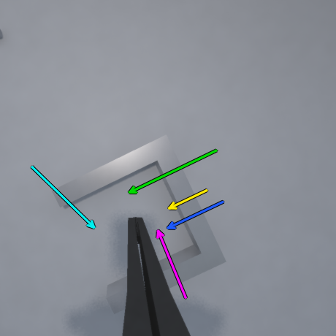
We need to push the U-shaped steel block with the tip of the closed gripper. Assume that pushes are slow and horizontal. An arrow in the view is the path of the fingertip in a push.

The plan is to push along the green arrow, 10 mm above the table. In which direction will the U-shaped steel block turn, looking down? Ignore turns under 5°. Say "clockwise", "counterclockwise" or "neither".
counterclockwise
